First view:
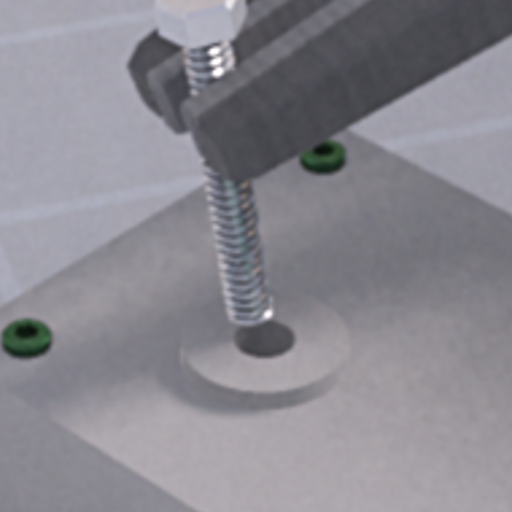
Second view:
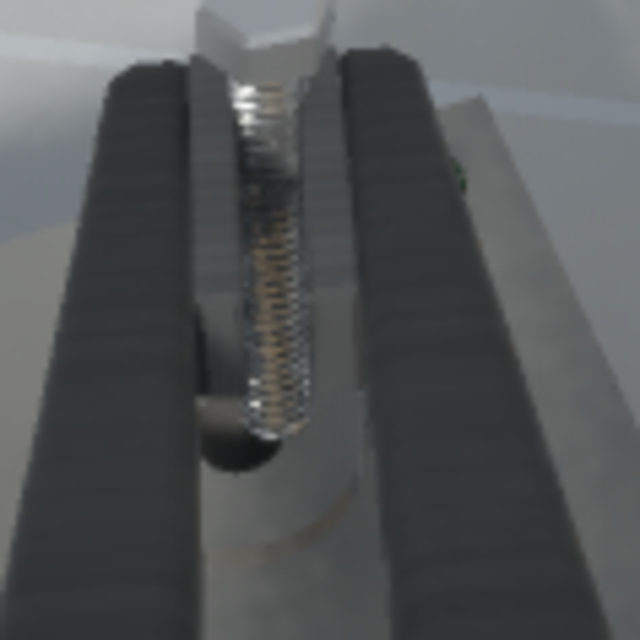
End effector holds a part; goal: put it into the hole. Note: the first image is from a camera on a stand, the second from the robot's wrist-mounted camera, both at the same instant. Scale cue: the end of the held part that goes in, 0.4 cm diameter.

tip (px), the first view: (250, 312)
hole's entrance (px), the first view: (264, 339)
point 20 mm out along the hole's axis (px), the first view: (263, 143)
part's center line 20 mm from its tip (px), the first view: (218, 119)
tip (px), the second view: (275, 412)
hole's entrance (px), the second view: (238, 430)
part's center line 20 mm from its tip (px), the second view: (269, 165)
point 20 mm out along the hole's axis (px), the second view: (210, 220)
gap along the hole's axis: 1.4 mm
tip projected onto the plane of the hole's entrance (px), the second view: (277, 426)
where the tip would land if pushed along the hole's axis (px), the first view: (250, 325)
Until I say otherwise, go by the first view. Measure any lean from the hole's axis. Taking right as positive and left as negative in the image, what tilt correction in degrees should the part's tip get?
-7°
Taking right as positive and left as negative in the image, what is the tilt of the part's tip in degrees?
7°
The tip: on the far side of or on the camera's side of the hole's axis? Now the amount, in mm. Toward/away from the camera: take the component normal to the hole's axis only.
1.8 mm to the far side
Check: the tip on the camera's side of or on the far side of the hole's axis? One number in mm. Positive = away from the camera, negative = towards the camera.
+1.8
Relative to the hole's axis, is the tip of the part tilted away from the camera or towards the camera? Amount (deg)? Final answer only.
1° away
